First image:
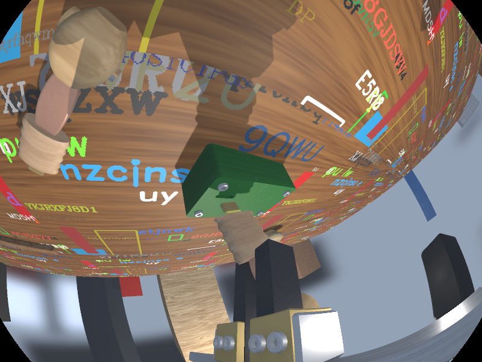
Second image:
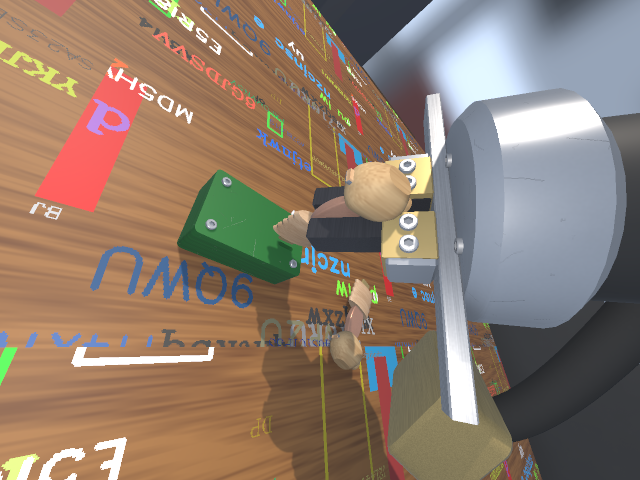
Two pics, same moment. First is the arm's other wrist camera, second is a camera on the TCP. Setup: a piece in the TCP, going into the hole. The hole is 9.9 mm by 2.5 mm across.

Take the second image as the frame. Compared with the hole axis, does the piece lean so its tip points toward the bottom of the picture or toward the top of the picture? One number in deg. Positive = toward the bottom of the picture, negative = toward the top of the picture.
-1
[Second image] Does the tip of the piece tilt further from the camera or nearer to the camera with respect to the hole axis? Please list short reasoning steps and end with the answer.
If it were straight, the piece would be seen about 46° from end-on
It's seen about 35° from end-on
Its tail end leans 46 - 35 = 11° nearer to the camera, so its tip points further from the camera
Answer: Further
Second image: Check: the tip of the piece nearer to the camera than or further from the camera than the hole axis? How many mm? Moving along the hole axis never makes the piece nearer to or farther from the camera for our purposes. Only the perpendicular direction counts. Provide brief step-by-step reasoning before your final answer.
The second image: tip at [285, 240], hole at [285, 246]
The first image: tip at [227, 203], hole at [224, 196]
Let g be the gap along the axis, d the offset away from the second image's camera, and s the offset downward in the second image
s ≈ -2.9 mm
In the second image it looks 1.6 mm out along the axis: 0.71 g + 0.7 d + 0.01 s = 1.6
In the first image it looks 0.6 mm across the axis (right is positive): -0.99 d - 0.11 s = 0.6
Solving: g = 2.6 mm, d = -0.3 mm
Answer: Nearer, 0.3 mm
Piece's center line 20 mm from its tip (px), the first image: [248, 240]
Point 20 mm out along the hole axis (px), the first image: [237, 237]
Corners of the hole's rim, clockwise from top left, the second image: [278, 240], [292, 248], [292, 252], [278, 244]
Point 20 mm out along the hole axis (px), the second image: [312, 232]
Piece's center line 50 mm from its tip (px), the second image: [355, 203]
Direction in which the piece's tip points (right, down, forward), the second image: [-0.62, 0.27, 0.74]
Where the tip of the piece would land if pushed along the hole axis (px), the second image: [282, 241]
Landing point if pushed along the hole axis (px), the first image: [226, 199]
